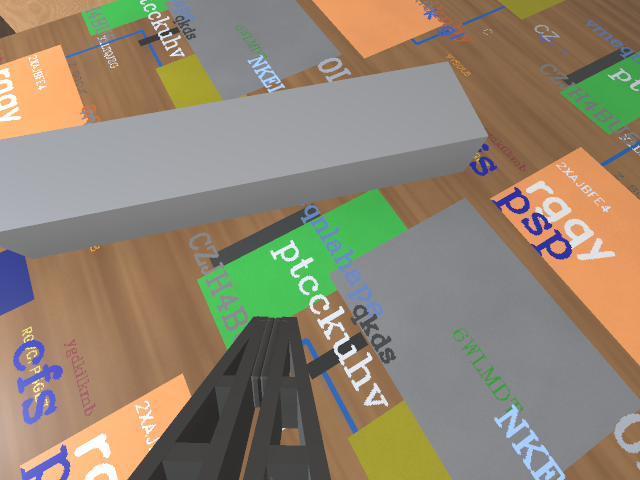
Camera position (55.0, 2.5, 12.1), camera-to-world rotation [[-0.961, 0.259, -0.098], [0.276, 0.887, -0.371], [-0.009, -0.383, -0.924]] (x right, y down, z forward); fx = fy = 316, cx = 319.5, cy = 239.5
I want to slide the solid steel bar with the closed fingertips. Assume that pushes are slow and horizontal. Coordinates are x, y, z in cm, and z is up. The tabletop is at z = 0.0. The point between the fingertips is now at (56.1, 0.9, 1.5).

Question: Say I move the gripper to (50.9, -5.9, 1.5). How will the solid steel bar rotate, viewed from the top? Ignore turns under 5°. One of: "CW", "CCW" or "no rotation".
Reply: CCW

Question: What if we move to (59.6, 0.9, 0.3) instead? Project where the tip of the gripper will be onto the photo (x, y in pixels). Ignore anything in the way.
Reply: (182, 362)
